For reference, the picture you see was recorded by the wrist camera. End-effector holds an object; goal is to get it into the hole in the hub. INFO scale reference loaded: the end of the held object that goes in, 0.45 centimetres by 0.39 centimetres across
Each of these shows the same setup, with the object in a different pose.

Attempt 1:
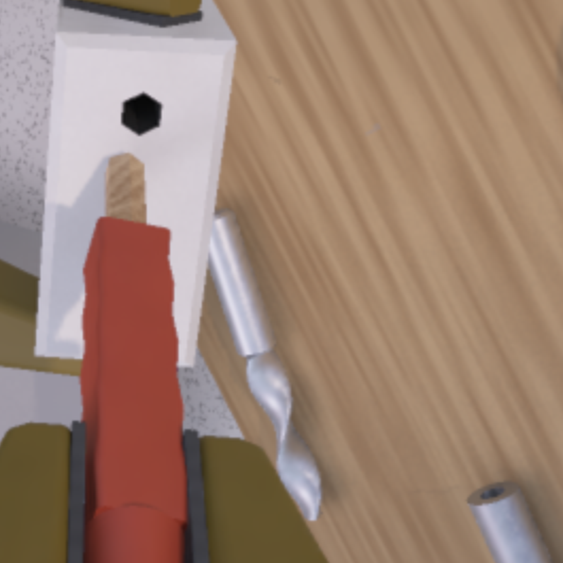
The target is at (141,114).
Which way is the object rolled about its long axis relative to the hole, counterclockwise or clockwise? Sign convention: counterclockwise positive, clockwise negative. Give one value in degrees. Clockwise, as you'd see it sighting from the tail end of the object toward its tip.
-9
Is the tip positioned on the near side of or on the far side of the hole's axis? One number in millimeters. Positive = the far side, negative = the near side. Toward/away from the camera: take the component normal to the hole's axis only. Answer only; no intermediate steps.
5.4
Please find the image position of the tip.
(124,168)

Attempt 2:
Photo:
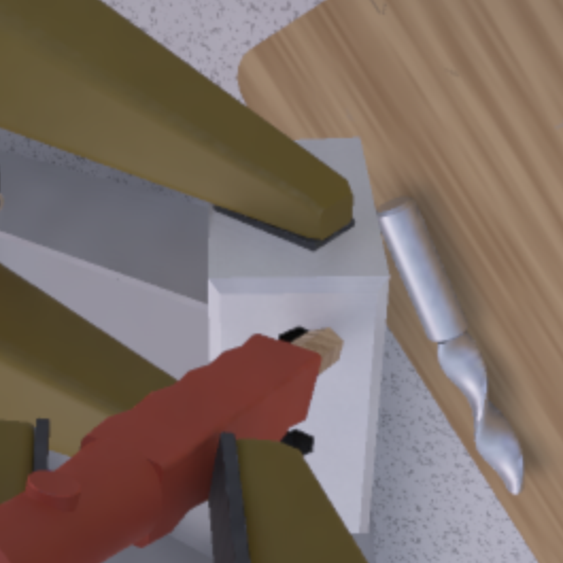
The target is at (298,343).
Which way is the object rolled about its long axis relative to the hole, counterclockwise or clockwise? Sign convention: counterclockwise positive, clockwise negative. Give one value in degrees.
-9
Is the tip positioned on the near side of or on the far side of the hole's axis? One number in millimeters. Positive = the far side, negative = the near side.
-0.4
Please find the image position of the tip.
(325,345)

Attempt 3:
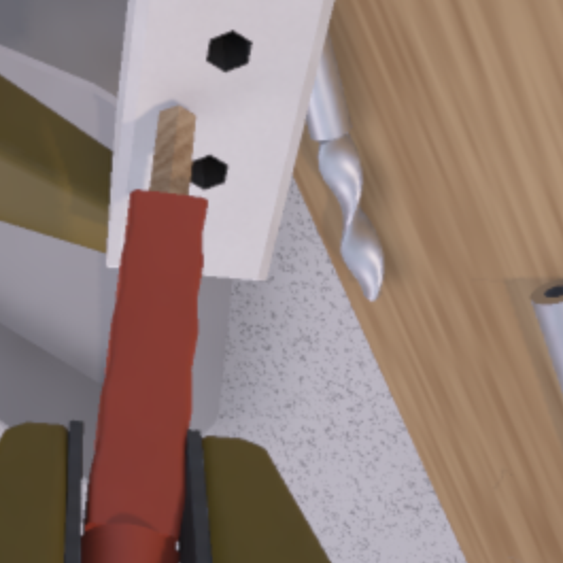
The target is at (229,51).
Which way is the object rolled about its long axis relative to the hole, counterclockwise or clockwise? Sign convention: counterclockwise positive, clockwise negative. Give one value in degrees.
0
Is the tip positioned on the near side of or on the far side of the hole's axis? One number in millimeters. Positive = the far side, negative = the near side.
6.9
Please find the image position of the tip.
(176,120)

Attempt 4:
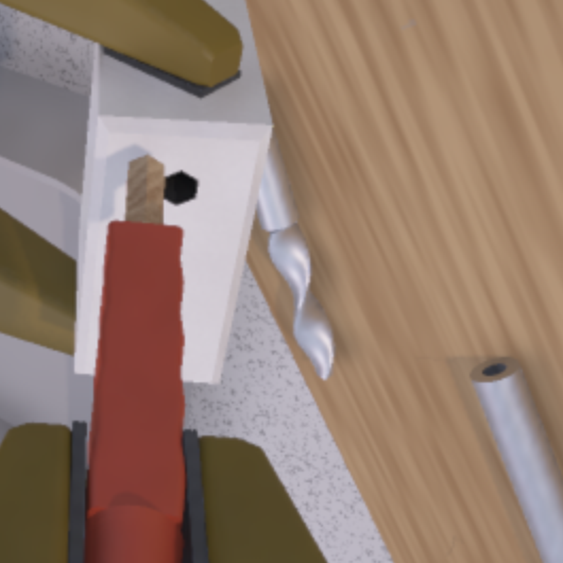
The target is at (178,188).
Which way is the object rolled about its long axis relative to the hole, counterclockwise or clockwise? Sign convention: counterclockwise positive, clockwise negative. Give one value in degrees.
0
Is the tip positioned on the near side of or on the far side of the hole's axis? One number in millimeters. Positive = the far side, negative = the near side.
-5.2
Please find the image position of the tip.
(145,170)

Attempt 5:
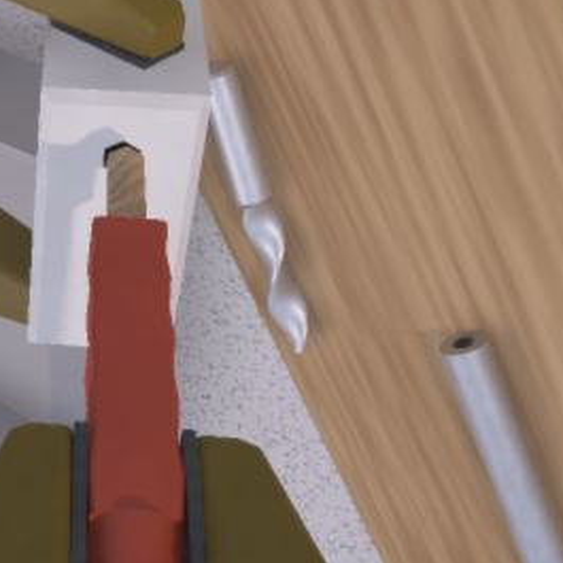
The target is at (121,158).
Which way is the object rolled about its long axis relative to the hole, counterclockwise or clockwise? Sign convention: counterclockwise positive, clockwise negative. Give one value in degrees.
0
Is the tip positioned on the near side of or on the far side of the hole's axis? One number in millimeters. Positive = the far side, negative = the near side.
-4.1
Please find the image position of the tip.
(125,162)

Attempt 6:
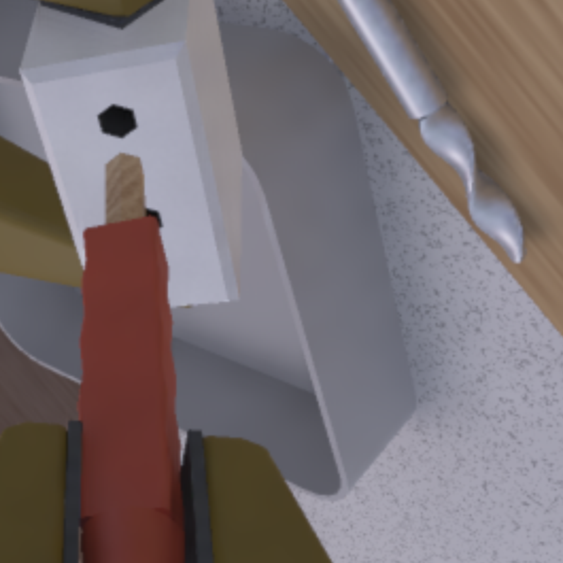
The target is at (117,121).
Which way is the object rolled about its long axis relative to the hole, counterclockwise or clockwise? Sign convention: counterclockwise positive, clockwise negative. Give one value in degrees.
0
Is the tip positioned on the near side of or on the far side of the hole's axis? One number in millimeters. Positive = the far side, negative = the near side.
-0.5
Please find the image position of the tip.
(124,168)

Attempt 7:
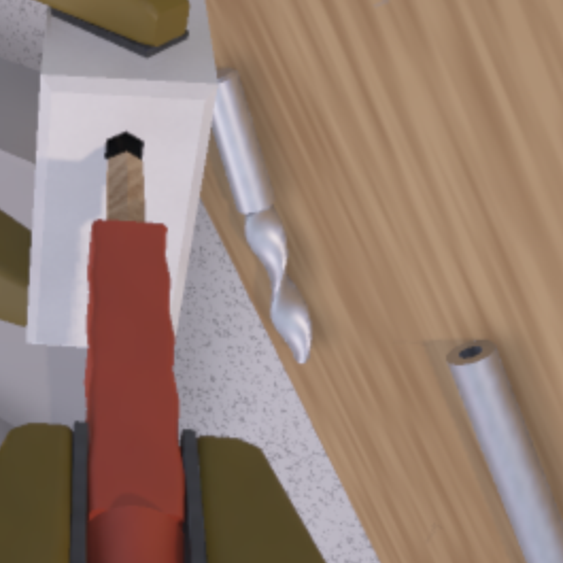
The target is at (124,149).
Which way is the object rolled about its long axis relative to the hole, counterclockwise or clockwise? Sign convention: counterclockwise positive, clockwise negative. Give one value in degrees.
0
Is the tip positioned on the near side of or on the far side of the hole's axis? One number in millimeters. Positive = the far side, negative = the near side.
0.0
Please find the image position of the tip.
(124,168)

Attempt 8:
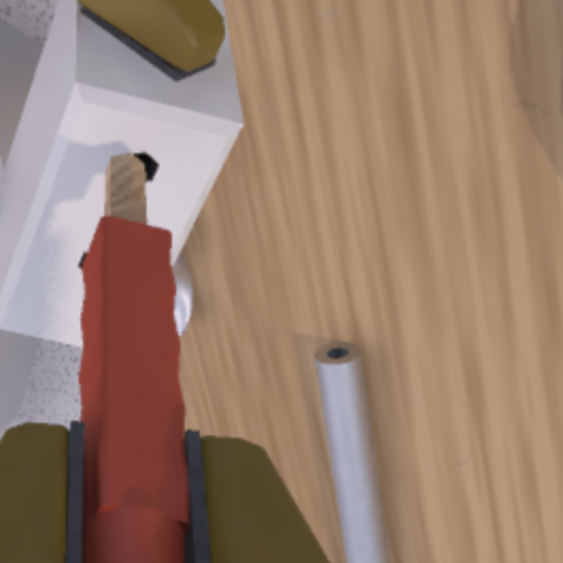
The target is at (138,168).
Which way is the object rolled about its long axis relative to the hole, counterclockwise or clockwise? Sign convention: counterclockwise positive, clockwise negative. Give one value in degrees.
1
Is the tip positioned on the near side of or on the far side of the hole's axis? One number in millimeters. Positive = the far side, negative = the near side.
-2.5
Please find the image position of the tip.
(124,168)
